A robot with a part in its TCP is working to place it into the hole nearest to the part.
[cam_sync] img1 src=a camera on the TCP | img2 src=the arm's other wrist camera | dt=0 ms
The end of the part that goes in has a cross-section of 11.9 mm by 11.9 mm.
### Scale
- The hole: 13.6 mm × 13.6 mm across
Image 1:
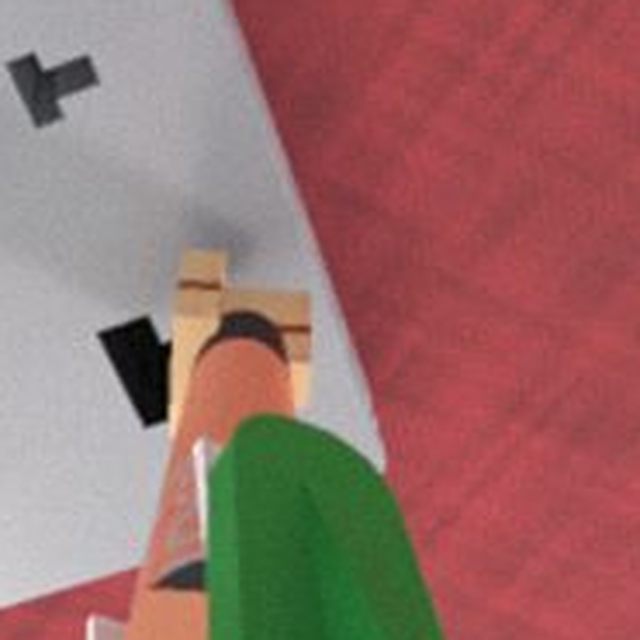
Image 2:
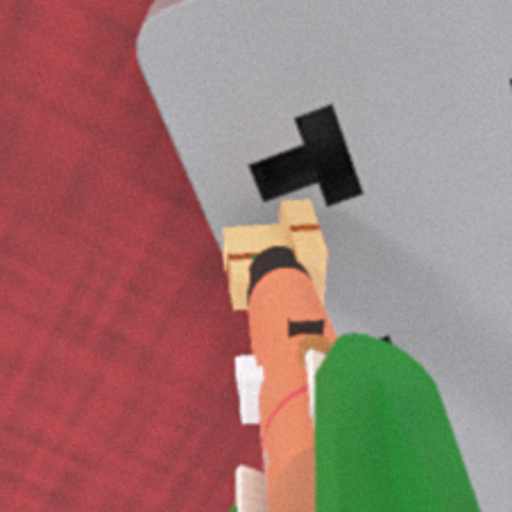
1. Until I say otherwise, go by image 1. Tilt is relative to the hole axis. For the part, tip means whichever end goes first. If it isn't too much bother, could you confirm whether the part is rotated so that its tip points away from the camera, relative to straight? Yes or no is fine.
Yes

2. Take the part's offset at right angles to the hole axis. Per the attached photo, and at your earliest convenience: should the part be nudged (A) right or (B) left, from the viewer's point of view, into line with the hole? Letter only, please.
B

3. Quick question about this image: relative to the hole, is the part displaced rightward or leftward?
It's displaced rightward.

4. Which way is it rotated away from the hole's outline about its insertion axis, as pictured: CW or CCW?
CW

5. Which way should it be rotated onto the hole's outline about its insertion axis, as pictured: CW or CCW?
CCW

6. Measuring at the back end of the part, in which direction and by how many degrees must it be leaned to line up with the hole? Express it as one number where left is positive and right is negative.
-7°

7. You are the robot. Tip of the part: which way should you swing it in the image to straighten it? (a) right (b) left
b

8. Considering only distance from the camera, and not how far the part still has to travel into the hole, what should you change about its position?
Move it farther from the camera

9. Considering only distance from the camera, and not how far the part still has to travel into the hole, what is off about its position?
It is too close to the camera

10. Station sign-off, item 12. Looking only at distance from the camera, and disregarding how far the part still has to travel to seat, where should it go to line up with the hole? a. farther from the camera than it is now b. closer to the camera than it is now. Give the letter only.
a
